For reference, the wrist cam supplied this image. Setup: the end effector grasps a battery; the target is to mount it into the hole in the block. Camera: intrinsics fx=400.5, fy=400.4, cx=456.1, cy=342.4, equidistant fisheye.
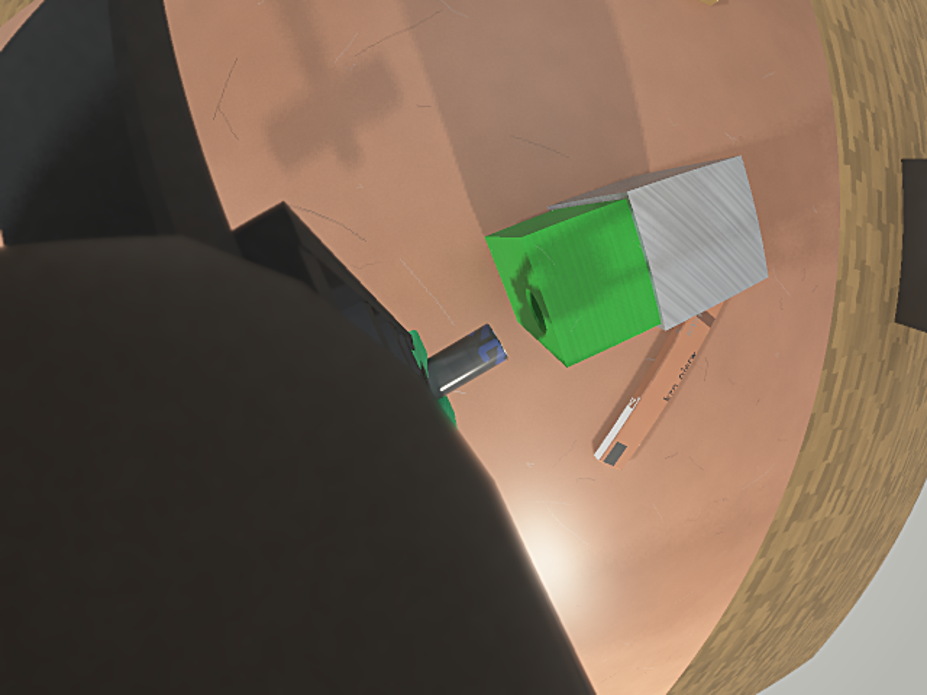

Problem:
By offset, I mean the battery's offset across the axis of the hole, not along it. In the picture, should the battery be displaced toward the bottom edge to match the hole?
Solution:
No
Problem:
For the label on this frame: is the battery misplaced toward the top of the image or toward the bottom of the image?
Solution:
Bottom
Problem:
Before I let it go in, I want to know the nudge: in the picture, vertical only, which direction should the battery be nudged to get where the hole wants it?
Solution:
Up
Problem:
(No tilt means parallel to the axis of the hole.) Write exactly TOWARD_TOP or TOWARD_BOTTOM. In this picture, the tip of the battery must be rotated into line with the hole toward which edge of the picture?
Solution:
TOWARD_BOTTOM
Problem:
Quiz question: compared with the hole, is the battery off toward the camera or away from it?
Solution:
Toward it
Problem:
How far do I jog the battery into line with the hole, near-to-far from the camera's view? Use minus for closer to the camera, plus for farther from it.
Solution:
+3.3 mm
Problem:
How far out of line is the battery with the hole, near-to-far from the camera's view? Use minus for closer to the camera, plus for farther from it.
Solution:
-3.3 mm
